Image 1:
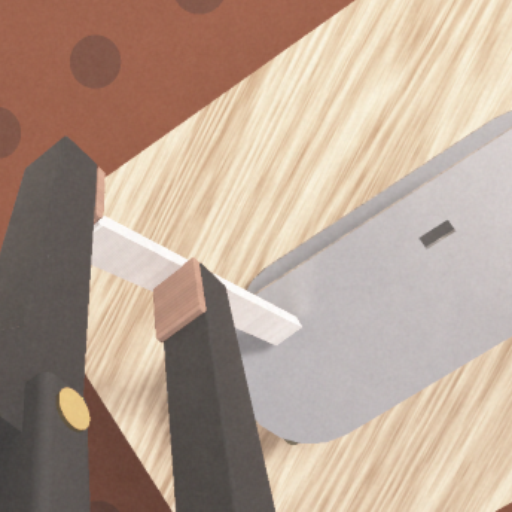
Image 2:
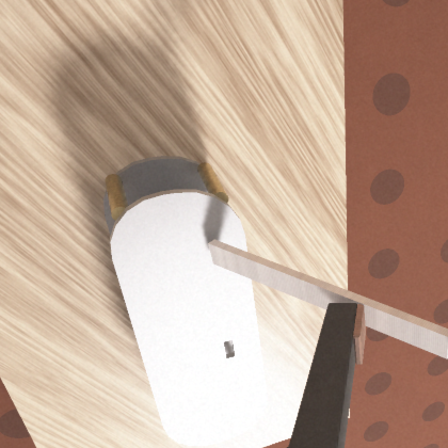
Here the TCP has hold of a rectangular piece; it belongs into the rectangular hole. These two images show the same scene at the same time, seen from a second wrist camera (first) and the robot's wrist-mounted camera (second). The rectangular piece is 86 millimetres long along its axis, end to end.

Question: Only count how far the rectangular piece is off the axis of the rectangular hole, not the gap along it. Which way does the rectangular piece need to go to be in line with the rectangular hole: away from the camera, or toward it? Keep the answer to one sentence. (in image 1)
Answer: It needs to go toward the camera.
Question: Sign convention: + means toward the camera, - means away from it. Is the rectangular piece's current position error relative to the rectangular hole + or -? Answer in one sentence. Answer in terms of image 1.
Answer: The error is -.
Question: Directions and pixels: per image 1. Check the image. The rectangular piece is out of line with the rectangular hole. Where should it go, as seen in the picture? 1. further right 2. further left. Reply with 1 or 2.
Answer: 1
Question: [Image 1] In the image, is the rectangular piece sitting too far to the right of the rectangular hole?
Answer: No
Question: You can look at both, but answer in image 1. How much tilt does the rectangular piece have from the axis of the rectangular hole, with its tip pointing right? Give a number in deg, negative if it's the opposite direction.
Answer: 18
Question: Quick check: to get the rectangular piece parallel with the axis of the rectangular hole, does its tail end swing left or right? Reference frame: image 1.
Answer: Right
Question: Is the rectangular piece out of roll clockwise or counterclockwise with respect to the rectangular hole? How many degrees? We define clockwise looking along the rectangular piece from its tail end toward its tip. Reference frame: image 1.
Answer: Counterclockwise, 3°
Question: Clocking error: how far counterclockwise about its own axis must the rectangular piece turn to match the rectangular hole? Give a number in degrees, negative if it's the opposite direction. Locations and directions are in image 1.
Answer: -3
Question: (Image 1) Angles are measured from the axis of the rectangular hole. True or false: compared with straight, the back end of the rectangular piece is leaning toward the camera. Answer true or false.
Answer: true
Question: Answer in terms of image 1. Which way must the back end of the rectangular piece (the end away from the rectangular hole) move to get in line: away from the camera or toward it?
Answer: Away from the camera
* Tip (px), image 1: (286, 331)
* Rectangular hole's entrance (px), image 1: (437, 234)
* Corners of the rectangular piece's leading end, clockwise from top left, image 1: (271, 335), (296, 317), (302, 327), (276, 345)
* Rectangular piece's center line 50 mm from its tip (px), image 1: (187, 283)
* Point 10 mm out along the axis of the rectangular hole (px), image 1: (441, 244)
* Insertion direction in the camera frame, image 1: [0.21, 0.00, 0.98]
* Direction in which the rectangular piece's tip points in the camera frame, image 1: [0.49, 0.44, 0.75]
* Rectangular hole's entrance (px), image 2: (229, 349)
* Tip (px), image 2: (213, 251)
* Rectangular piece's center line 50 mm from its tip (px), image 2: (341, 301)
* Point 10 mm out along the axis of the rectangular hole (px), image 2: (235, 366)
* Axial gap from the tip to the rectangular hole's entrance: 2.3 mm
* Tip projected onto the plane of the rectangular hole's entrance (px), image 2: (211, 248)
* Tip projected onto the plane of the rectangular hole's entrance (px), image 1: (287, 328)
